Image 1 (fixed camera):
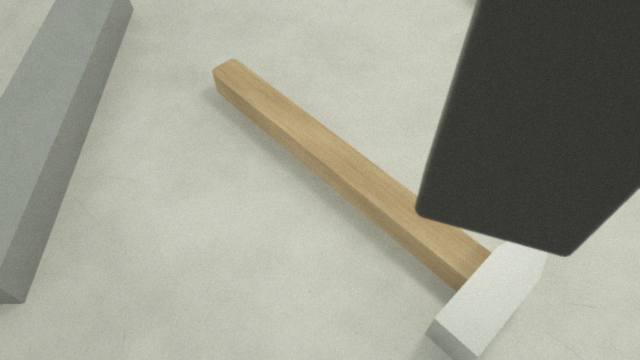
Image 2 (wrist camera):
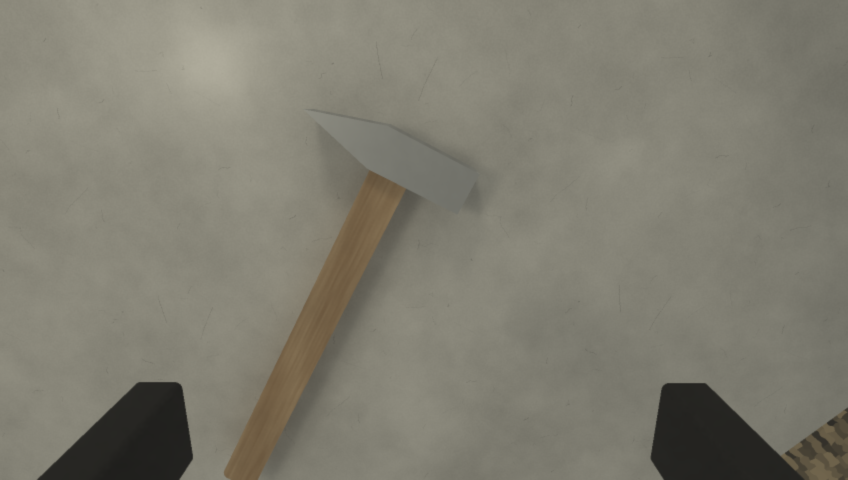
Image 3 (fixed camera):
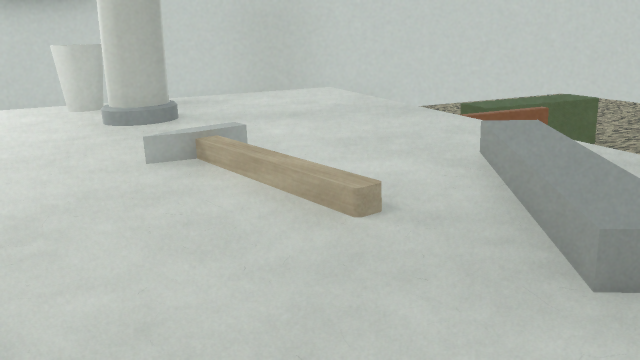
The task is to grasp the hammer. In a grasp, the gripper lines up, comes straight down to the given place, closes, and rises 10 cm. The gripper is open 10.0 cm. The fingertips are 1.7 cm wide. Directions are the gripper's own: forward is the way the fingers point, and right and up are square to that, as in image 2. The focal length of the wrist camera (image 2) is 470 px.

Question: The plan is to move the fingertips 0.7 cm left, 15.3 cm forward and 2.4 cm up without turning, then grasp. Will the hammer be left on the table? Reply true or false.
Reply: false

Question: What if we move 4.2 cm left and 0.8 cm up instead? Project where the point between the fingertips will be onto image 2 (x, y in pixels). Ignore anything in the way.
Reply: (224, 391)

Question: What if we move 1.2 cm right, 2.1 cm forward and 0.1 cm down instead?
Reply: (469, 374)
